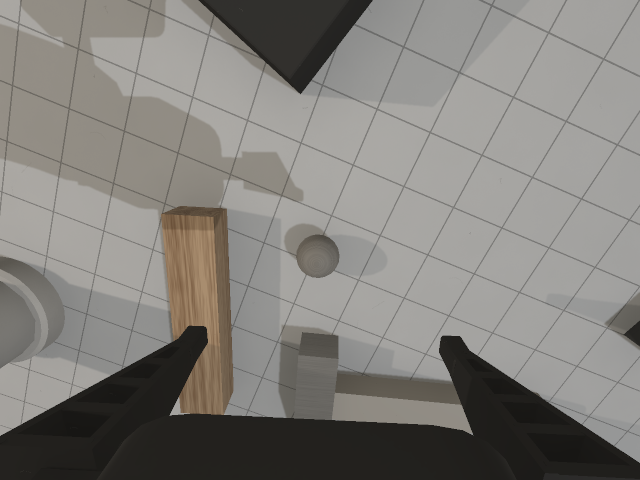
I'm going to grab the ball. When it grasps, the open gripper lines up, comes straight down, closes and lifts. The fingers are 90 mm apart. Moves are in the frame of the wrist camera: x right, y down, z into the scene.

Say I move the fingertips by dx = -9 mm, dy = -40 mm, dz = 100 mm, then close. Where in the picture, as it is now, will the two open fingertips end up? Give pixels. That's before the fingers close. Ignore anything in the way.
(244, 236) and (372, 240)

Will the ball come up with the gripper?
No.

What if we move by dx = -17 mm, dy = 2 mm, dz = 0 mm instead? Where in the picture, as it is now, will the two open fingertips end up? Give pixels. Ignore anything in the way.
(164, 340) and (394, 350)

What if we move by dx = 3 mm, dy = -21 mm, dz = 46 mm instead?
(242, 270) and (412, 276)
